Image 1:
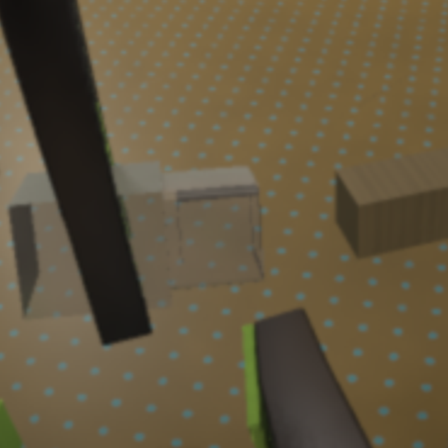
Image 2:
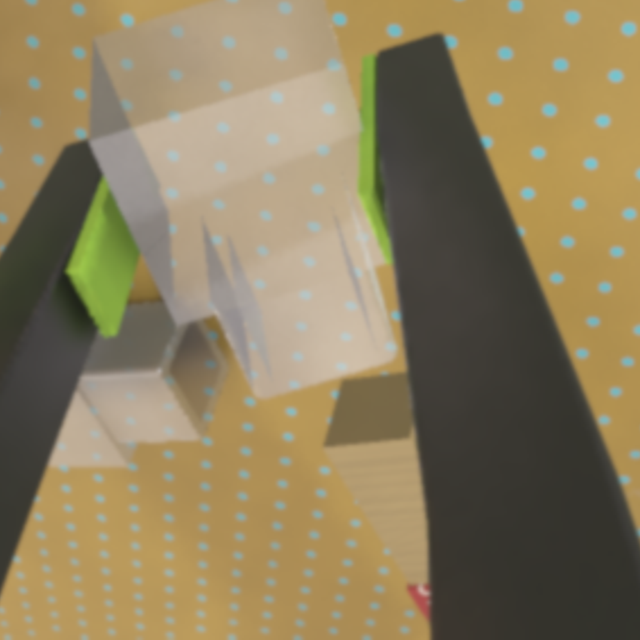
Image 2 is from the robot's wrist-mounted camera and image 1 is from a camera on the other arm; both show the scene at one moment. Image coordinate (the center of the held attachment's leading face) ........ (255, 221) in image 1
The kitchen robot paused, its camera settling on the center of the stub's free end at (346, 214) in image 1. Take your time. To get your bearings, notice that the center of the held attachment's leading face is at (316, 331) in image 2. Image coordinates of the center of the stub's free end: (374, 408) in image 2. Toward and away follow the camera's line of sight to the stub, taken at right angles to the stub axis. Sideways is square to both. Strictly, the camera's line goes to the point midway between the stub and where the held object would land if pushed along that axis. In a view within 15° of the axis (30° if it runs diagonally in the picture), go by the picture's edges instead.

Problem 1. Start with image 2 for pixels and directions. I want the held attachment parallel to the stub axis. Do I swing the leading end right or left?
right

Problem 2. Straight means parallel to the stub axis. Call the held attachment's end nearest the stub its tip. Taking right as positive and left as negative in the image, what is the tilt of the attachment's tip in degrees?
-6°
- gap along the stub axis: 21.6 mm
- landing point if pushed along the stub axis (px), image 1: (346, 202)

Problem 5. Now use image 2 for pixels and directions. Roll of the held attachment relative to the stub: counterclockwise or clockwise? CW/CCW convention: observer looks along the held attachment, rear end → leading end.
counterclockwise

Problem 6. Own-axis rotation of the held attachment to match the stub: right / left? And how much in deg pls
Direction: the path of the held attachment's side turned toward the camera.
left, 21°
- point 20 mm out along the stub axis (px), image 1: (263, 232)

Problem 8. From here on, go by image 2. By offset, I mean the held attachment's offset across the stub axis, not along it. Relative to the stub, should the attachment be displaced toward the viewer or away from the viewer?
Away from the viewer

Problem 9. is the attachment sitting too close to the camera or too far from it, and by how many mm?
too close to the camera, 2.8 mm
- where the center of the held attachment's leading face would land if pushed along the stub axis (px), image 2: (369, 423)
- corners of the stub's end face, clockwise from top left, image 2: (341, 379), (425, 368), (409, 438), (322, 447)
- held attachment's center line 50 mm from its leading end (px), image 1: (32, 241)
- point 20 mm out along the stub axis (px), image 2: (326, 323)

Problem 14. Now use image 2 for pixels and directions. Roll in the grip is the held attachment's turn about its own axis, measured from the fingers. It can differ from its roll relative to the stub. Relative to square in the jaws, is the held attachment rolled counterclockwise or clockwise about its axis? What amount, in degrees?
counterclockwise, 8°

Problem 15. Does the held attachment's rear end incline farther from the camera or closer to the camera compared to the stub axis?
closer

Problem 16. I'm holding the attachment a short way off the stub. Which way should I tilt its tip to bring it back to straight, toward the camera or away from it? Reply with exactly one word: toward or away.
toward
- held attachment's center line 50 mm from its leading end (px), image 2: (212, 61)

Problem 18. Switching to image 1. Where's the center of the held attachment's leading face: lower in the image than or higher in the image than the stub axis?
higher

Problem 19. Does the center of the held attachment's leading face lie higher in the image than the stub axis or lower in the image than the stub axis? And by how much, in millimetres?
higher, 2.6 mm
